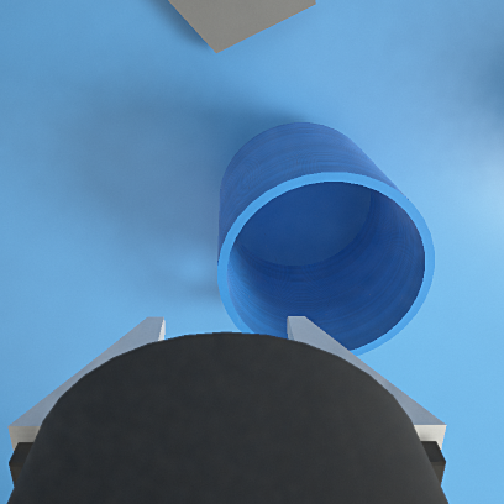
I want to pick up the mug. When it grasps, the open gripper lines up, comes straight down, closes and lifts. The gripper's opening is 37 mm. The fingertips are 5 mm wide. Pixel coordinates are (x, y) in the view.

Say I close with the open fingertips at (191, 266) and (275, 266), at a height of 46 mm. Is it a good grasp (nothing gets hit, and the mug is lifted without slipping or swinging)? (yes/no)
yes
